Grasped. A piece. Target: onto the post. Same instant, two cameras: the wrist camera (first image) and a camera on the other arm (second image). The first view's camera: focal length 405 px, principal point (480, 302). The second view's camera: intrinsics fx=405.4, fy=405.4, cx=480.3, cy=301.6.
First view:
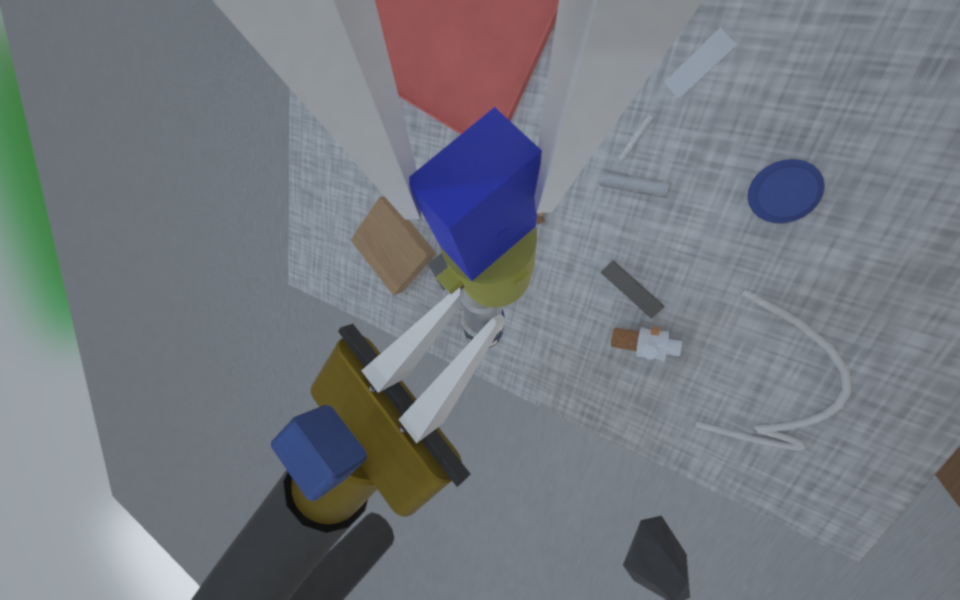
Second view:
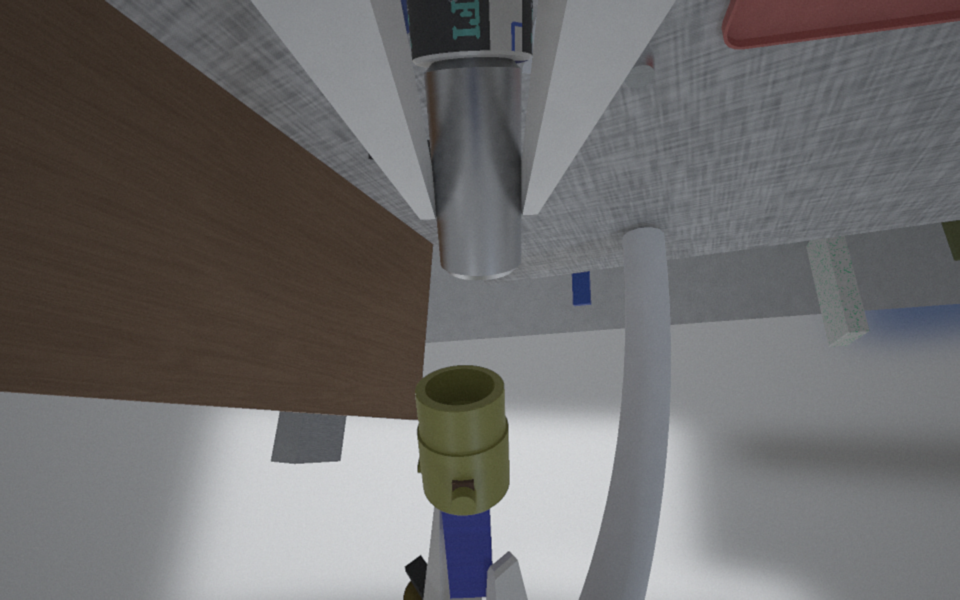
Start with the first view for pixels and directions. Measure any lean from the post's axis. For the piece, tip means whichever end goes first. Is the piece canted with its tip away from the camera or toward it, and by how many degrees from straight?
Tip away from the camera, 4°

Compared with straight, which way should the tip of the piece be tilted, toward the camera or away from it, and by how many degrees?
Toward the camera, 4°

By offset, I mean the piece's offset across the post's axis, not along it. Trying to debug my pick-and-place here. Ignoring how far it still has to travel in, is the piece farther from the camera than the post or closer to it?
Closer

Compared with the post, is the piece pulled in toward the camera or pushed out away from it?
Pulled in

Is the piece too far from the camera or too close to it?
Too close to the camera, by 5.8 mm.

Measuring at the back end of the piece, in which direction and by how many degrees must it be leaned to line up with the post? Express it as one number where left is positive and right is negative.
-5°

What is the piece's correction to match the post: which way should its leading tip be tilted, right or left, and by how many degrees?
Left, 5 degrees

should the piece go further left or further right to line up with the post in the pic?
further left
